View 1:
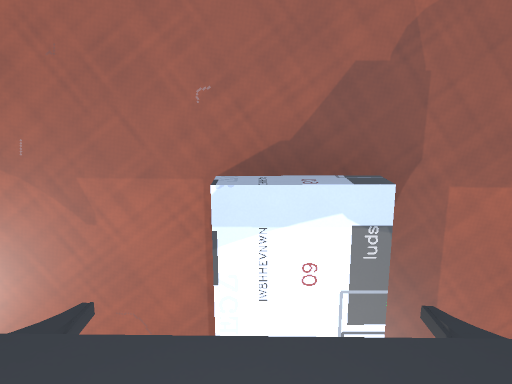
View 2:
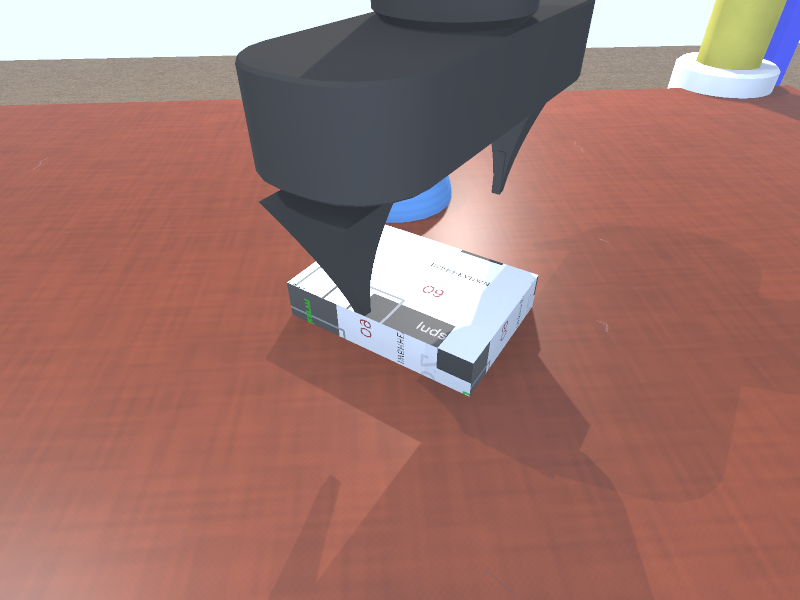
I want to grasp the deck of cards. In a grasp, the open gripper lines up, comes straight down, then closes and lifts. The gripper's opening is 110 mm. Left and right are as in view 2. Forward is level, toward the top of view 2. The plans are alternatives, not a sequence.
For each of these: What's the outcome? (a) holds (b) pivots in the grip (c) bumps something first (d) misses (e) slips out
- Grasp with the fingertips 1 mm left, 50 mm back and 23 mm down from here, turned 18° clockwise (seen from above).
e
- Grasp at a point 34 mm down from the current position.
c
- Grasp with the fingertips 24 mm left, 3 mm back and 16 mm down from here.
a
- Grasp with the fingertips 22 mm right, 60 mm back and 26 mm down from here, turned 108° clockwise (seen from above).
c
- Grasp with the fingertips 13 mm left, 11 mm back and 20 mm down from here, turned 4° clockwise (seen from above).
a
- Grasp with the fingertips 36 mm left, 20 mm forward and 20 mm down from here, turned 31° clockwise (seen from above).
e
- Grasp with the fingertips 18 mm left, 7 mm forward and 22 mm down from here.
a
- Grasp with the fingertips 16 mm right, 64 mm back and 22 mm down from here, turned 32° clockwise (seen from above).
d
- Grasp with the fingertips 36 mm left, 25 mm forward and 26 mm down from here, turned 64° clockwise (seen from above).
e
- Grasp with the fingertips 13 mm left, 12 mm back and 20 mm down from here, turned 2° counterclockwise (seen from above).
a
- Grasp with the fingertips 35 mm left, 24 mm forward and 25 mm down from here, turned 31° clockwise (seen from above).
e
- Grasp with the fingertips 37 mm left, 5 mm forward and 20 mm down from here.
a
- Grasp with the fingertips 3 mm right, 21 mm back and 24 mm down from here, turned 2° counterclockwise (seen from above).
a
